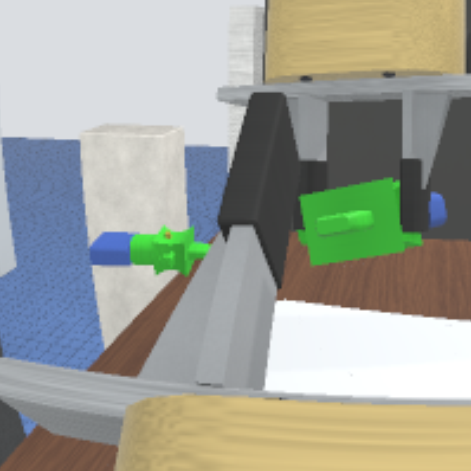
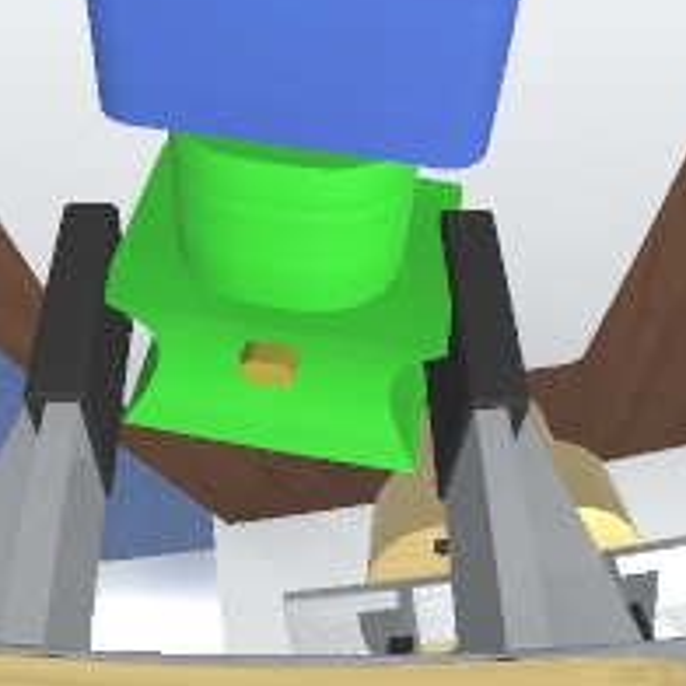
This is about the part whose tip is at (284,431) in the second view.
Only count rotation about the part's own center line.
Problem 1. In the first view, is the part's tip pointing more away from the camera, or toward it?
Toward
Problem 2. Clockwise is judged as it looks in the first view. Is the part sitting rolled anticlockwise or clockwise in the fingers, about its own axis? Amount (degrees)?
Anticlockwise, 11°
